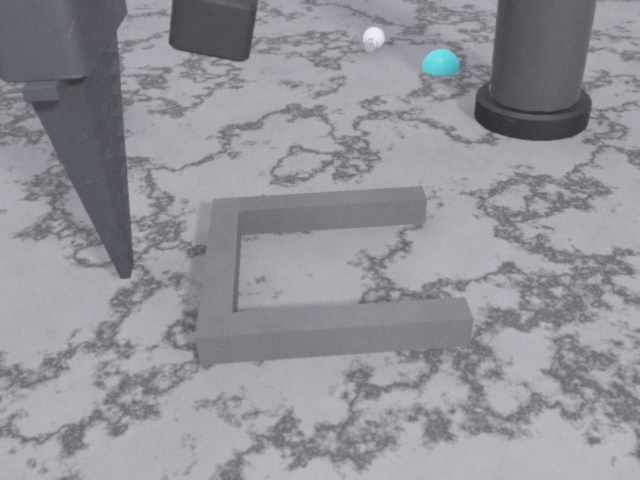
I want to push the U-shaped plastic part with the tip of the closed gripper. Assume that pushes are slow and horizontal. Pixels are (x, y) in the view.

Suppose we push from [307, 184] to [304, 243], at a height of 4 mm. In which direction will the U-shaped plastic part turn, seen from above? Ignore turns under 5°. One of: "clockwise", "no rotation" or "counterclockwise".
no rotation
